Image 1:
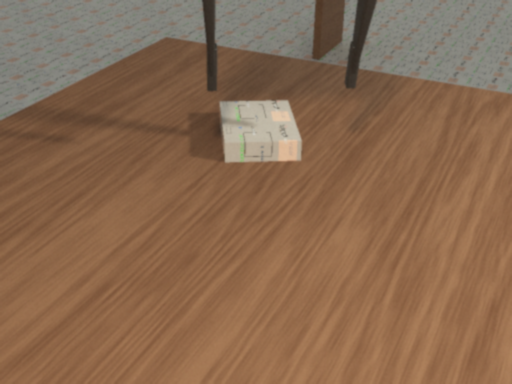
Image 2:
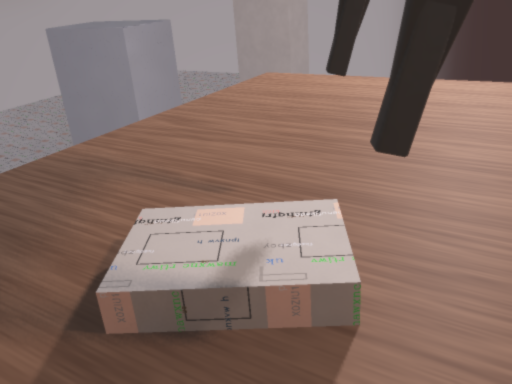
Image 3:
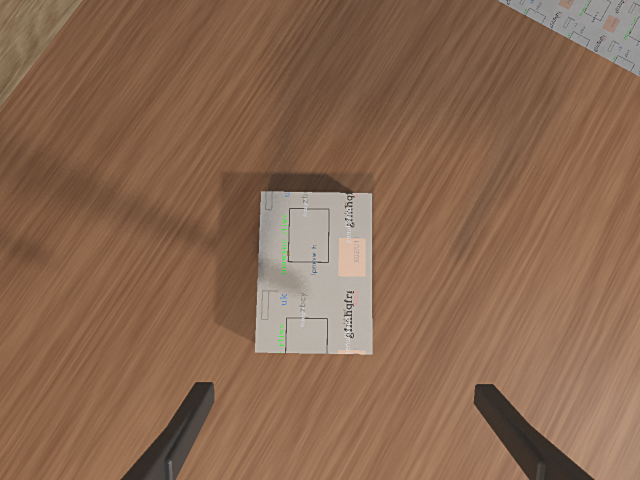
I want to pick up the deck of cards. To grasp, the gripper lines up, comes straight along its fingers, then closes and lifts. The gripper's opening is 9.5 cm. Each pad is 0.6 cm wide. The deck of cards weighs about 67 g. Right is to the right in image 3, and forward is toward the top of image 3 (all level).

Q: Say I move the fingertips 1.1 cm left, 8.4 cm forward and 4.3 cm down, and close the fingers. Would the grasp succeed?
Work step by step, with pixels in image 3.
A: Open fingertips: (224, 197) and (404, 198)
Their height above the table: 2.0 cm
Way in: clear.
Between the pads: nothing. They close 0.2 cm short of it.
Answer: No

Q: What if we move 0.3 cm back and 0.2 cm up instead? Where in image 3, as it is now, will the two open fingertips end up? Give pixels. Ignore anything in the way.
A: (213, 401) and (476, 403)

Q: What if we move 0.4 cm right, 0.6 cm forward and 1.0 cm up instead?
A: (219, 385) and (500, 387)
